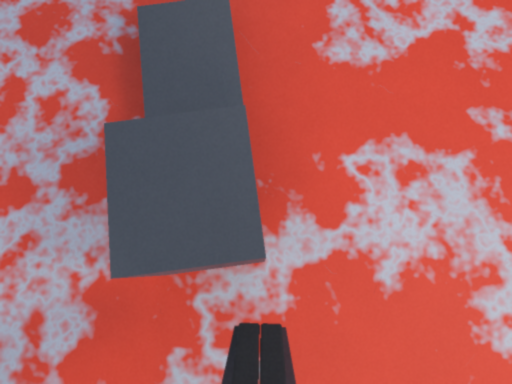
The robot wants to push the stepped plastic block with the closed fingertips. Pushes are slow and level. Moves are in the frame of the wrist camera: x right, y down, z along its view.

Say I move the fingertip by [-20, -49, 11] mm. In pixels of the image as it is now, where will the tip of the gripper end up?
[206, 202]

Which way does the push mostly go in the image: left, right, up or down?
up

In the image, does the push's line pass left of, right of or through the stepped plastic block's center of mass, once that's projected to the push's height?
Through it

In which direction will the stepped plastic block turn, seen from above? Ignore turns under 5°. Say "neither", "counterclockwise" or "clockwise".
neither
